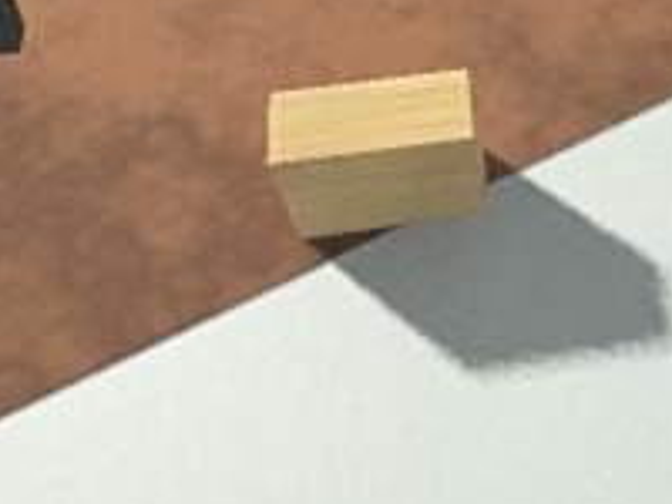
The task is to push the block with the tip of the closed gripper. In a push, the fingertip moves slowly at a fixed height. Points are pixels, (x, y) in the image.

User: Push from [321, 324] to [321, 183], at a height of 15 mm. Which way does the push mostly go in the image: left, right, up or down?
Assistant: up

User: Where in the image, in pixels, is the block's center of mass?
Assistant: [383, 154]

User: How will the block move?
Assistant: It slides, and turns clockwise by about 25° (seen from above).
